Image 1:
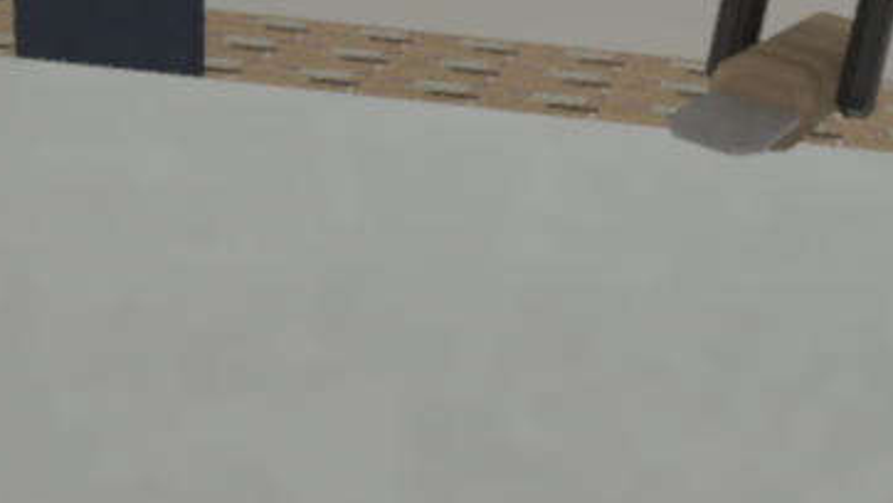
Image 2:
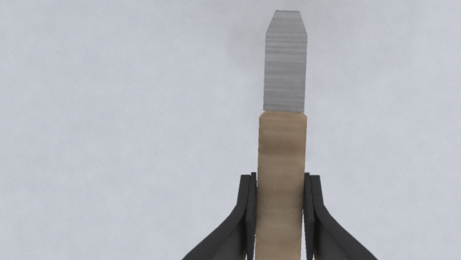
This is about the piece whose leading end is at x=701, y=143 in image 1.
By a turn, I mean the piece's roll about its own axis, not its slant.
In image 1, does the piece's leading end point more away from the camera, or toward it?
Toward
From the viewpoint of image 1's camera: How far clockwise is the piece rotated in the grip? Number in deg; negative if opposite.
+6
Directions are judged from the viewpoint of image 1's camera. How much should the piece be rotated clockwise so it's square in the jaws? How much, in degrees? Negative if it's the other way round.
-6
